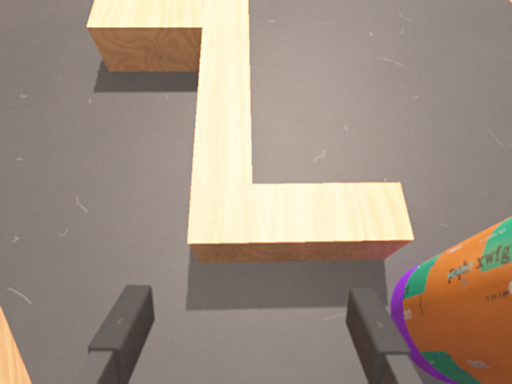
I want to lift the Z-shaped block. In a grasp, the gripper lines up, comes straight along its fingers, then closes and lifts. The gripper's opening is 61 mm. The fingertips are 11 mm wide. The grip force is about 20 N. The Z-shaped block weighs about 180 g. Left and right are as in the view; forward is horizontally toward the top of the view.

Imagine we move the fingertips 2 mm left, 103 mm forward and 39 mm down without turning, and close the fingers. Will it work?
Yes.

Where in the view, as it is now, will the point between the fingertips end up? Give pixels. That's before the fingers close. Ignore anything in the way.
(248, 121)

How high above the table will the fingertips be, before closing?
22 mm

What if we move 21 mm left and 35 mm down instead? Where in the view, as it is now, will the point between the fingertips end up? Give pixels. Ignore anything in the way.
(199, 315)

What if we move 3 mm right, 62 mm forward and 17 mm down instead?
(259, 163)

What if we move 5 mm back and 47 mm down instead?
(250, 331)

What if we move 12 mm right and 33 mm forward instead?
(284, 207)

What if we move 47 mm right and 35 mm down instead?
(363, 315)

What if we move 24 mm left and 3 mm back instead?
(174, 315)
